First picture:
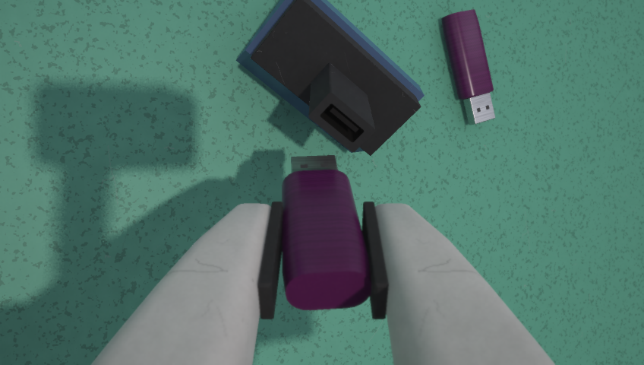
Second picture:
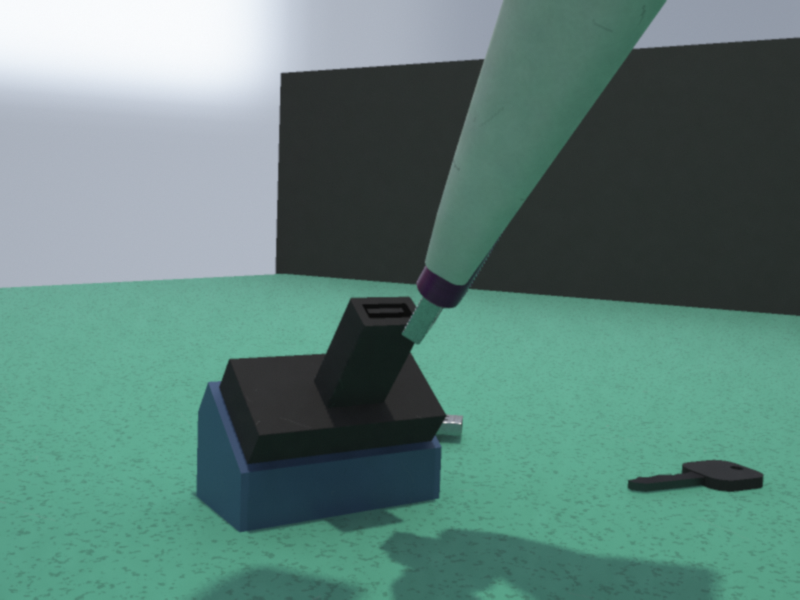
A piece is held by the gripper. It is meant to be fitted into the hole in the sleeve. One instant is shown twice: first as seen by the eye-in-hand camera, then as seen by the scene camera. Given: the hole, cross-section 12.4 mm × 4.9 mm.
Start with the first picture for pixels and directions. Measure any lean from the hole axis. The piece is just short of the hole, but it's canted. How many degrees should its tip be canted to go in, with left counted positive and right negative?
-4°
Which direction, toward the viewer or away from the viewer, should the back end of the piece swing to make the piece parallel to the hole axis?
toward
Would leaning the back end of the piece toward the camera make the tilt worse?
No
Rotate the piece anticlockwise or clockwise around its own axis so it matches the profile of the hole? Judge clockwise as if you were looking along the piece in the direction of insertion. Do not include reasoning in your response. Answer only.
clockwise
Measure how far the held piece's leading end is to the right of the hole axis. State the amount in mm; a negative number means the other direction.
-8.2
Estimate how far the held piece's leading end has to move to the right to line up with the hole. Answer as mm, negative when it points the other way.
8.2
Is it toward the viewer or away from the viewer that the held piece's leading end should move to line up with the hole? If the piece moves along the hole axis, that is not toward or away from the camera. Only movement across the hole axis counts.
toward
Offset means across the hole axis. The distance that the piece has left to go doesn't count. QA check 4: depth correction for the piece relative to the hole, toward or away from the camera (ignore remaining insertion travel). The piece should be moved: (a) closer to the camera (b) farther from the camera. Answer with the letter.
a
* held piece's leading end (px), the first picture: [313, 162]
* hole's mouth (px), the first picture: [342, 123]
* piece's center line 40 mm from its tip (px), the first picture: [325, 260]
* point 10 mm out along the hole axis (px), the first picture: [343, 138]
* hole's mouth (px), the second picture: [388, 310]
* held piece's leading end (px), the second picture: [418, 328]
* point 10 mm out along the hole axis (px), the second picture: [403, 279]
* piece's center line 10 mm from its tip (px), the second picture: [437, 294]
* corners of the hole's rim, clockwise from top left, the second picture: [361, 304], [406, 303], [414, 317], [369, 318]
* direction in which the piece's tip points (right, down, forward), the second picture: [-0.41, 0.75, 0.52]
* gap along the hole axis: 6.0 mm
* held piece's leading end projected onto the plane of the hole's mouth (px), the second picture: [408, 347]
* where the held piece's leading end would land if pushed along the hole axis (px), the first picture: [313, 152]
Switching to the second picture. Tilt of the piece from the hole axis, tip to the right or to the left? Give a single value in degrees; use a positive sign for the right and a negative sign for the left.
-2
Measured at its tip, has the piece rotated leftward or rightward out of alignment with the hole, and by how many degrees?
Leftward, 2°
